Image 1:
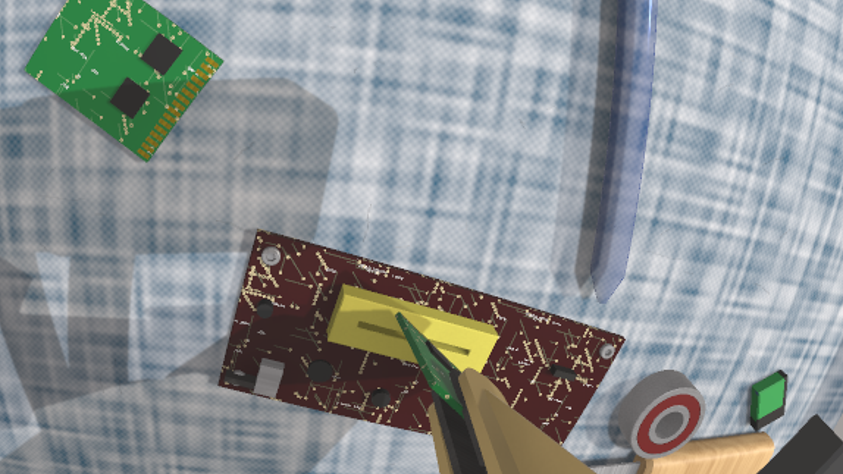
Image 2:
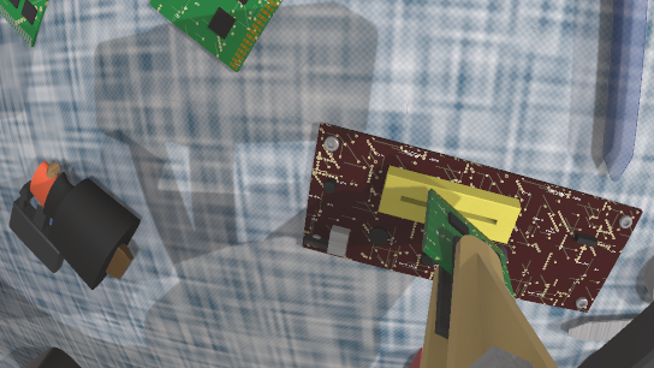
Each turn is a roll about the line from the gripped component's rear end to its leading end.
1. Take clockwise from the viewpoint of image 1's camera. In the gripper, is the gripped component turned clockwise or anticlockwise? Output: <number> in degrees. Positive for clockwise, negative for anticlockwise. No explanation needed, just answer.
9
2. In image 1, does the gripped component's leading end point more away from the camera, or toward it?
Away
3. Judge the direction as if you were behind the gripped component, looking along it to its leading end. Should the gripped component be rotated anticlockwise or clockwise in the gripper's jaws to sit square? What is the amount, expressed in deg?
Anticlockwise, 9 degrees
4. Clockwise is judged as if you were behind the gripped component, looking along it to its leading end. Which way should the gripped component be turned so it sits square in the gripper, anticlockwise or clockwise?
Anticlockwise
